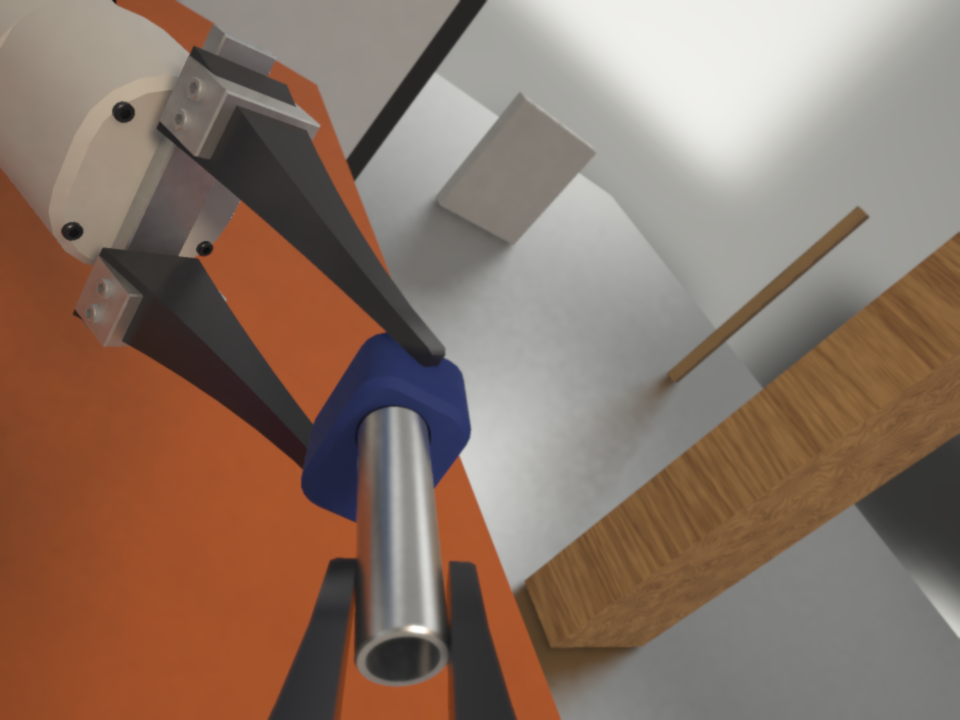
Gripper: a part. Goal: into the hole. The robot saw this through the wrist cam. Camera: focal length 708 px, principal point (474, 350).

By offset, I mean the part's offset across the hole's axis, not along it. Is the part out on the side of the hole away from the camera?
No
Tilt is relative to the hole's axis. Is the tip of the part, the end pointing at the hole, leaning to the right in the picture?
No
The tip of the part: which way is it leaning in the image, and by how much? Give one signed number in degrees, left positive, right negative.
3°
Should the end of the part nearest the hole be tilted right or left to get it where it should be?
right
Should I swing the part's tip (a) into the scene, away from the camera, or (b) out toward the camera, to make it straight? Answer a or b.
a
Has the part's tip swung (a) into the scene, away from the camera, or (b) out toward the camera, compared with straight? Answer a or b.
b
